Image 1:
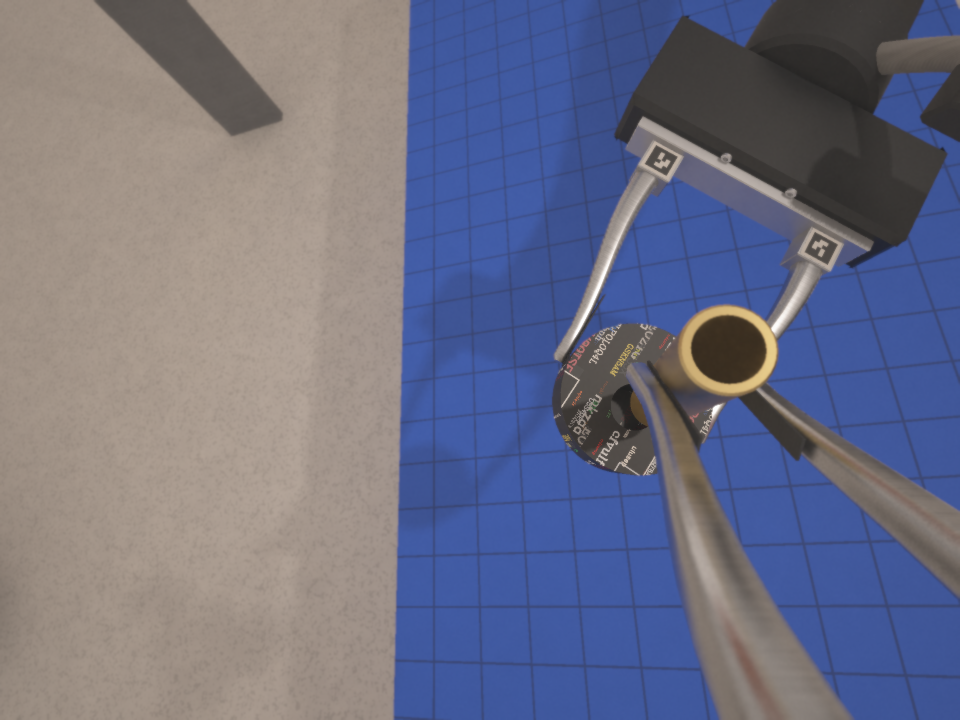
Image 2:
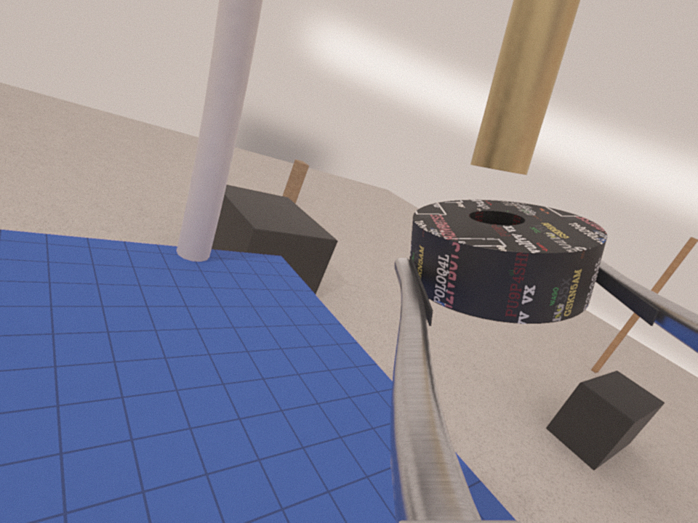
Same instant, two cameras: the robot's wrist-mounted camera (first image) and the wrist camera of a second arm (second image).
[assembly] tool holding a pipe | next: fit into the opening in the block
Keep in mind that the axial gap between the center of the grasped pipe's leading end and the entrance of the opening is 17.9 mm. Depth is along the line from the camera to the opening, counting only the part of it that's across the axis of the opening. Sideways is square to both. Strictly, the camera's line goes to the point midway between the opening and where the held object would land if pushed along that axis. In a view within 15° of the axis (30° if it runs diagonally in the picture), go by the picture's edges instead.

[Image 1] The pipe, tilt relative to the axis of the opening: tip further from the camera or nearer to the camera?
further
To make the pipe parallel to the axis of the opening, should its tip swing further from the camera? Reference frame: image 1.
no
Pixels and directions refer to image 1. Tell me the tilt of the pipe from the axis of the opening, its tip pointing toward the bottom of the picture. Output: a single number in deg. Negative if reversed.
+4
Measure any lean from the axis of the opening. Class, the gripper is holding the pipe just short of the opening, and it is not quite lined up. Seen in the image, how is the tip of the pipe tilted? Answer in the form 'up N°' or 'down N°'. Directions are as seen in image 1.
down 4°
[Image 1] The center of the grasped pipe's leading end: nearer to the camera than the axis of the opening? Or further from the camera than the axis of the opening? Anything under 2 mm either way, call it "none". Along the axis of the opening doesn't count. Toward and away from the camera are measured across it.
further
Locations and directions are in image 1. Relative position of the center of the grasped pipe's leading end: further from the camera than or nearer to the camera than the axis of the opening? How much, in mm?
further, 3.0 mm
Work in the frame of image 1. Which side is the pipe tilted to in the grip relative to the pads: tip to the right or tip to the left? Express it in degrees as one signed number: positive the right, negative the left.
+11
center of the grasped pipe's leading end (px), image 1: x=655, y=403
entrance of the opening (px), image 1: x=634, y=406
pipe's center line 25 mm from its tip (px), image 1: x=666, y=395
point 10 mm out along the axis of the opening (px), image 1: x=641, y=404
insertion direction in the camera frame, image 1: [0.00, 0.17, 0.99]
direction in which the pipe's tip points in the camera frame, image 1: [0.19, 0.18, 0.97]
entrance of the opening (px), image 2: x=496, y=217
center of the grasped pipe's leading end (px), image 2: x=497, y=169
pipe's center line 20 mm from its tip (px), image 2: x=514, y=110
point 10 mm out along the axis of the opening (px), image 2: x=500, y=191
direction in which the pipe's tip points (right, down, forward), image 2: [-0.17, 0.94, 0.30]
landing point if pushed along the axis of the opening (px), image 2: x=490, y=218
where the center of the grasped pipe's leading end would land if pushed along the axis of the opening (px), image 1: x=641, y=407
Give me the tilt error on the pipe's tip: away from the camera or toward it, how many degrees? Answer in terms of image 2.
Toward the camera, 8°
